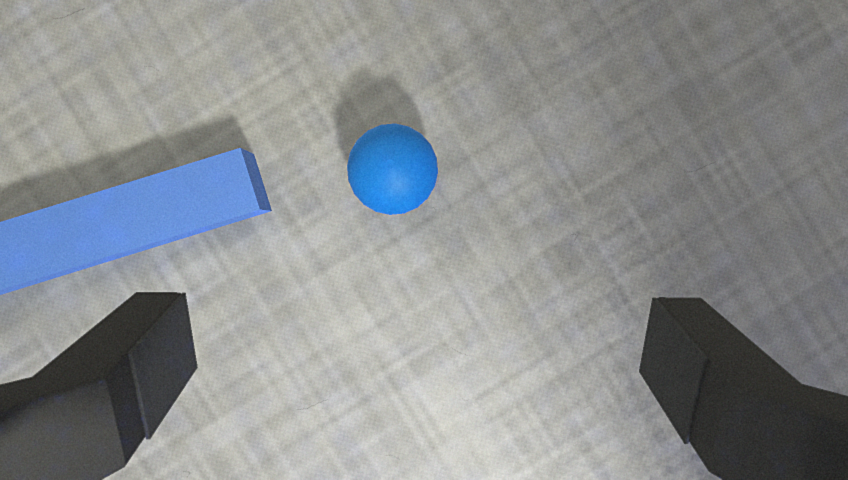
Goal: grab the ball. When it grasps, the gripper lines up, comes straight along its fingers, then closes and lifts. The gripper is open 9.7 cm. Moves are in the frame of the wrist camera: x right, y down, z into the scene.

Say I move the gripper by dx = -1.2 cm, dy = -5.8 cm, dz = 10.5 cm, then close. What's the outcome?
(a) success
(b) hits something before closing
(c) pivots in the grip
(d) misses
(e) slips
a

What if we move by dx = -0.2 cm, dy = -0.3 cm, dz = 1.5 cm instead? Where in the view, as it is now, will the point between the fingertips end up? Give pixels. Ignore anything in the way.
(410, 311)

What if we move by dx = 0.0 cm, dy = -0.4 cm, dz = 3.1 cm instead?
(420, 297)
